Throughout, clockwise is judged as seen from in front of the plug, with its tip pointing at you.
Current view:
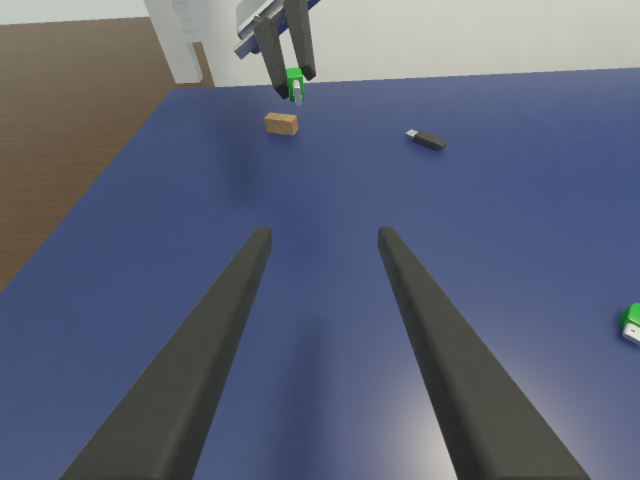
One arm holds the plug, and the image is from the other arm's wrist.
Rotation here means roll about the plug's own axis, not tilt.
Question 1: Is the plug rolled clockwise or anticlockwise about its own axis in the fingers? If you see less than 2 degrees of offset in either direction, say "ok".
clockwise
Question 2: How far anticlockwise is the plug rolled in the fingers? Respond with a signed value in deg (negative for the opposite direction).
-30.9
